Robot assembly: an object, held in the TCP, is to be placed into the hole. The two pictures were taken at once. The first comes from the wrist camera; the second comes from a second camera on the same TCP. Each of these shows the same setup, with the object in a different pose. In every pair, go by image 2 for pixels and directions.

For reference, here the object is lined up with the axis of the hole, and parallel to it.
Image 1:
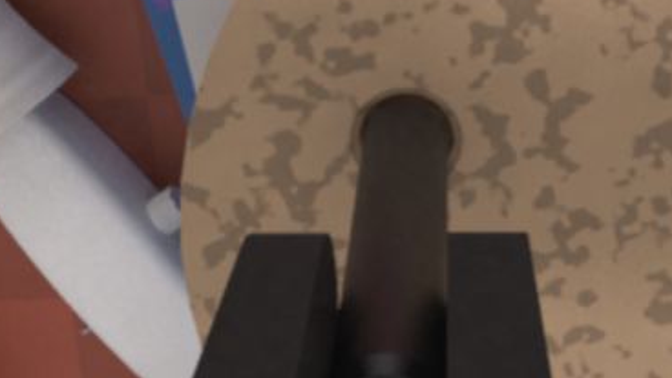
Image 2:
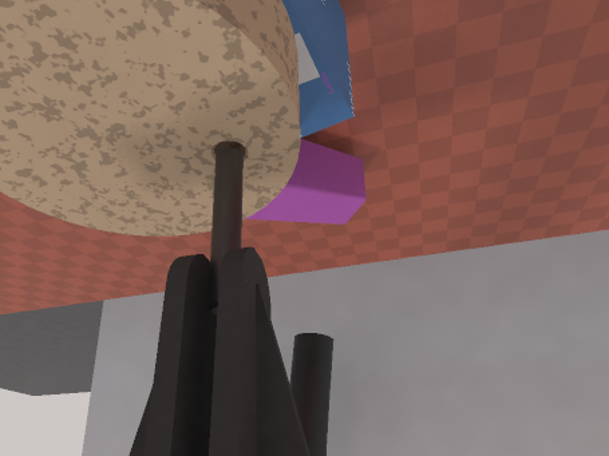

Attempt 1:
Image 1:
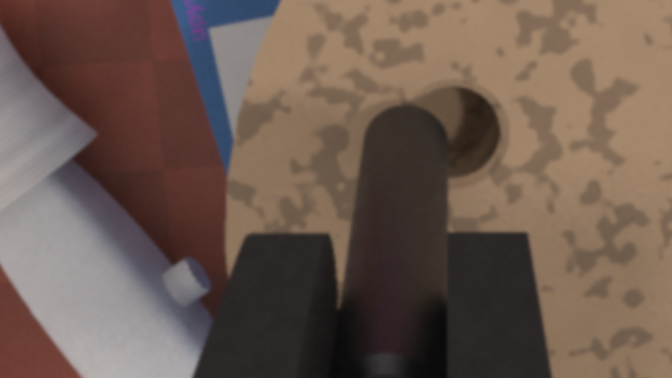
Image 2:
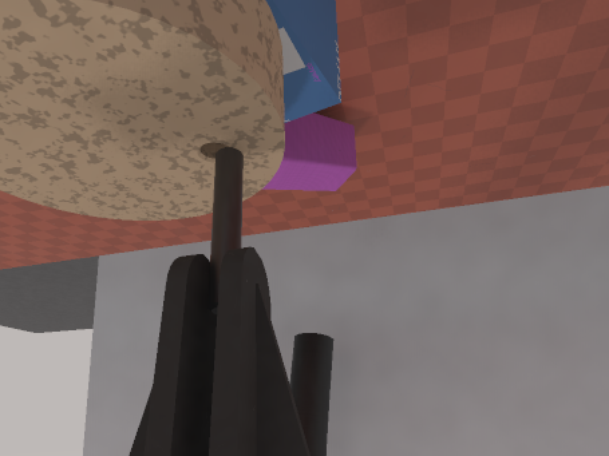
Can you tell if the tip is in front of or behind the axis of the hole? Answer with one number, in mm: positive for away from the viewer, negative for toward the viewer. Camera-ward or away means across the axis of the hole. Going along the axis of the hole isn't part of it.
-1.7

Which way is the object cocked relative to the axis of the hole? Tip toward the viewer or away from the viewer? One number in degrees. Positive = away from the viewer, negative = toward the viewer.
+7.9

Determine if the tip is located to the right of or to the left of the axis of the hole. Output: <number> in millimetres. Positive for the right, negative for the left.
+3.6
